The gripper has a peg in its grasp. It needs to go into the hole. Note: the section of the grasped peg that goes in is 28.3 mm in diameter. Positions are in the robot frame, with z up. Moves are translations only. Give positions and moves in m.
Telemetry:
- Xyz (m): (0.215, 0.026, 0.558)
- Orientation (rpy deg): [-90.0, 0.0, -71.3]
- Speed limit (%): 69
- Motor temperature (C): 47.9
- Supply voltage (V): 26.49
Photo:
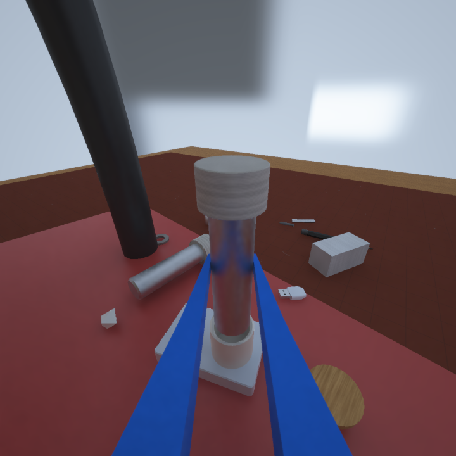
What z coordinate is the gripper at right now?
0.558
